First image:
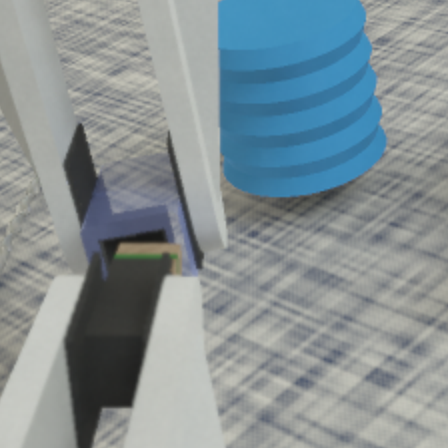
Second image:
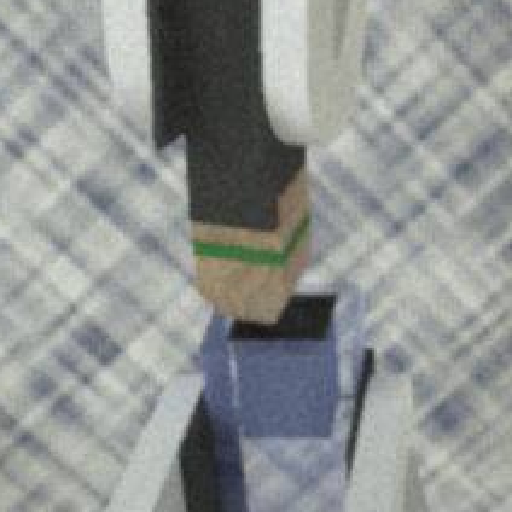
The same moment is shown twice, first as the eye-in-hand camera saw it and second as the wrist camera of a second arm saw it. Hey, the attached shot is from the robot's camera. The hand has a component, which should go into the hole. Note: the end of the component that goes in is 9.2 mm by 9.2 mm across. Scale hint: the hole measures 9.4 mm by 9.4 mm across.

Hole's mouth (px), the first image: (139, 264)
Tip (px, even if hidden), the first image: (155, 263)
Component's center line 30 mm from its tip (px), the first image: (127, 344)
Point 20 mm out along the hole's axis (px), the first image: (128, 321)
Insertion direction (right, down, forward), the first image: [-0.05, -0.43, 0.90]
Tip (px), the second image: (257, 306)
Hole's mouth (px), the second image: (283, 316)
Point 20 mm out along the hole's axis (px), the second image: (266, 137)
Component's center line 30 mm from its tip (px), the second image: (240, 30)
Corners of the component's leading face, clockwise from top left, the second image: (240, 290), (290, 297), (274, 324), (223, 316)
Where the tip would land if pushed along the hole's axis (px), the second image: (258, 317)
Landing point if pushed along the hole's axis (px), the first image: (155, 260)

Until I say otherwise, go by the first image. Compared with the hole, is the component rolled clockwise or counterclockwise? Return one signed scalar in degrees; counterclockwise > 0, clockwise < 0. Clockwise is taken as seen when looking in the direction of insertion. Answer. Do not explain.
-10

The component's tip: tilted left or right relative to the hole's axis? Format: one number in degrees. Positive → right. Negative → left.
4

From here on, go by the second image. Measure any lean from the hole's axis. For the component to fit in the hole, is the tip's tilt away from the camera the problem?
Yes

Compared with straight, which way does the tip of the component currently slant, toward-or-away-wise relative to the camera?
Away from the camera
